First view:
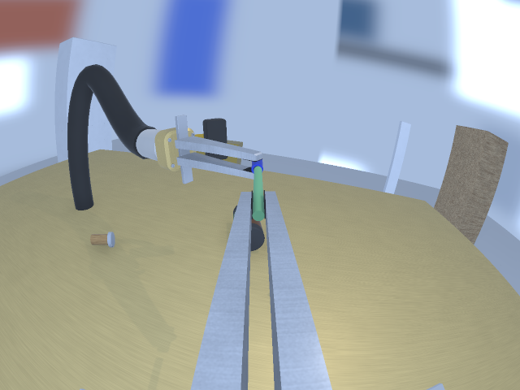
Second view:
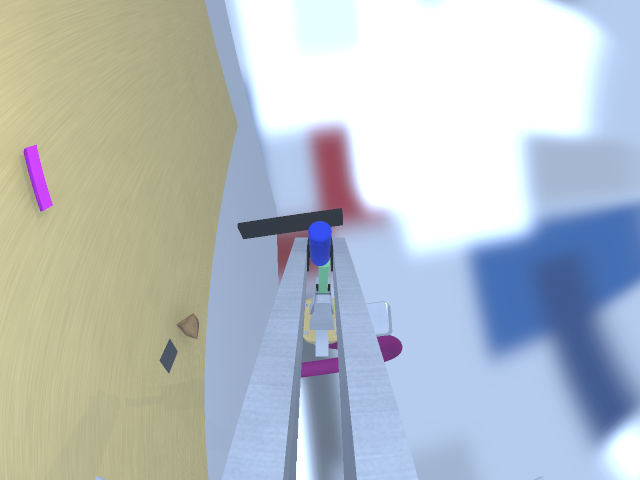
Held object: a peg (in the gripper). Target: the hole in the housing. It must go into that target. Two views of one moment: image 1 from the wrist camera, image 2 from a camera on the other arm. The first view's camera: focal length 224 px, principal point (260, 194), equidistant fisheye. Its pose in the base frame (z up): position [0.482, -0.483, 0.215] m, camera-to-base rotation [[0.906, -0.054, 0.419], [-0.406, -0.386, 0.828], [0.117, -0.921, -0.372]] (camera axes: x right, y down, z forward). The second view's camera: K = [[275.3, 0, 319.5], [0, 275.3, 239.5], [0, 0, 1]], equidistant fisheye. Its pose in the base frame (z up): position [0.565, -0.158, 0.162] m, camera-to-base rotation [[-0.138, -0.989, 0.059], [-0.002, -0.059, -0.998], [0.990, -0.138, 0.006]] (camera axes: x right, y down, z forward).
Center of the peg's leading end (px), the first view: (257, 170)
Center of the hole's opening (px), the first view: (257, 169)
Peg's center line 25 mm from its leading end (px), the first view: (258, 180)
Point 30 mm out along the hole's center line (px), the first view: (257, 182)
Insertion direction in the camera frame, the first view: [-0.01, -0.43, 0.90]
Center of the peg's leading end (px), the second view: (324, 262)
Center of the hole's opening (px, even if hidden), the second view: (320, 257)
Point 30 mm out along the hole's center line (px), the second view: (320, 275)
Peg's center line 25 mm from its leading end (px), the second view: (323, 276)
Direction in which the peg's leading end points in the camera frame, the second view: [0.00, -0.45, -0.89]
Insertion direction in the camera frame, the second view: [0.00, -0.45, -0.89]
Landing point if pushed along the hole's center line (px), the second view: (324, 256)
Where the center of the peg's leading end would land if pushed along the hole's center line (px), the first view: (257, 166)
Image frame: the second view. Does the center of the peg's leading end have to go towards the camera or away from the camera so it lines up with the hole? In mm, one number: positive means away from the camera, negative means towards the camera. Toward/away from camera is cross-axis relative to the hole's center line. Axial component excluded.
-0.7
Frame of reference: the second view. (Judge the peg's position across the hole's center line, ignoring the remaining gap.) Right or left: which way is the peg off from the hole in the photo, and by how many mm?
Right, 2.6 mm
